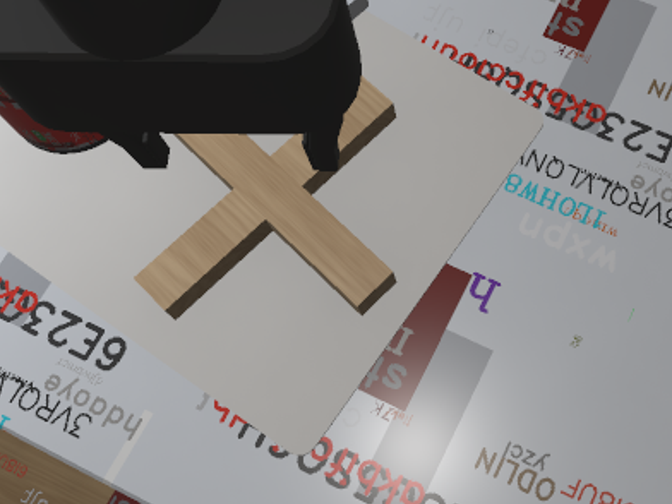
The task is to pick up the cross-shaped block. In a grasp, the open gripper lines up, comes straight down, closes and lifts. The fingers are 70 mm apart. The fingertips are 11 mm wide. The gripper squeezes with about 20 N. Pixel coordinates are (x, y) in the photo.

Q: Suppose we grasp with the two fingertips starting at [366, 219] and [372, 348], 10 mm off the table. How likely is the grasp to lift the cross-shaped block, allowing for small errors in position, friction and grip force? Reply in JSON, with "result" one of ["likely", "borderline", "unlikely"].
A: {"result": "unlikely"}
